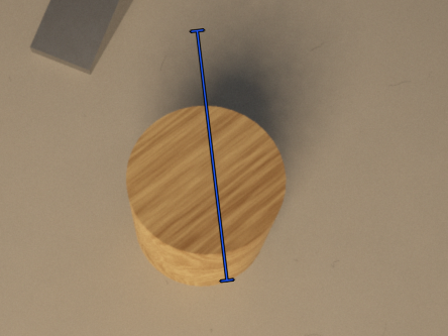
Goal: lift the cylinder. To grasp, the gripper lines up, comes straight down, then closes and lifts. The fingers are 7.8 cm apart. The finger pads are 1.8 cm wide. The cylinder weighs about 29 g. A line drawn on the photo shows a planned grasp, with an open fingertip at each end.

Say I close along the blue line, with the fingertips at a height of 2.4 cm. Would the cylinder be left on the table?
No.
